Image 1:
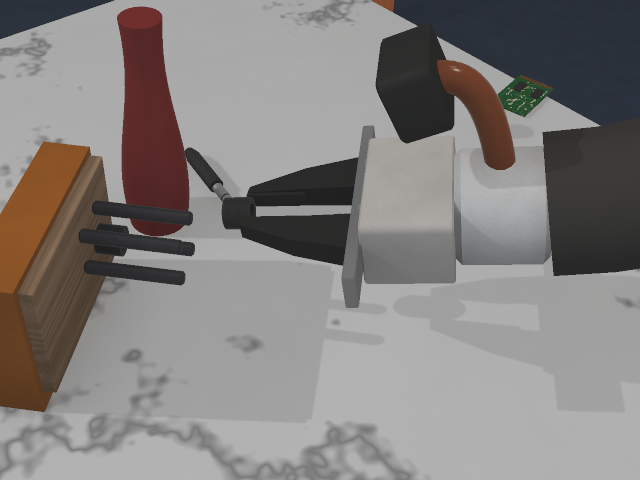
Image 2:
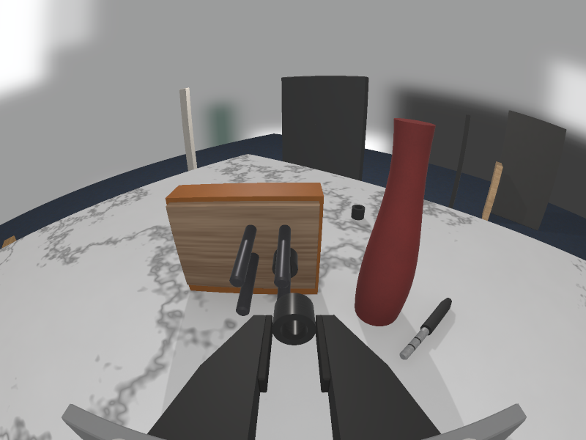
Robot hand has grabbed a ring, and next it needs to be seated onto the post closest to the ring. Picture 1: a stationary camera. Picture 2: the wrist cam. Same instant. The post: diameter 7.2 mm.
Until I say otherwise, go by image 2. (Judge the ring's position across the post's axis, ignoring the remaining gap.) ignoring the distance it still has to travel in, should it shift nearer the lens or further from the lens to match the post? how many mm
further from the lens, 1.3 mm
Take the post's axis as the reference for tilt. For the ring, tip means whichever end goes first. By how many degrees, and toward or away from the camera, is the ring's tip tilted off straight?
10 degrees, away from the camera.
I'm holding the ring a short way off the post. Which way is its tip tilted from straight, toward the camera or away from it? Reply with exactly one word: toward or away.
away
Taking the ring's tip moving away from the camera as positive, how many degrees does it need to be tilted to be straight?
-10°
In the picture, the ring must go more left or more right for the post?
More left
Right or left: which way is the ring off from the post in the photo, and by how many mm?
Right, 5.6 mm
